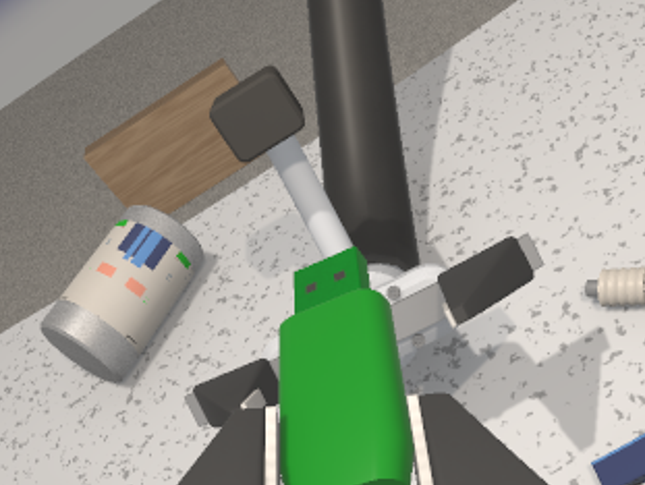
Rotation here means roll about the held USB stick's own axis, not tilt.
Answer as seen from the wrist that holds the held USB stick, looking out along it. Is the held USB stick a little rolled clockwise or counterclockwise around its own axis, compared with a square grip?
counterclockwise
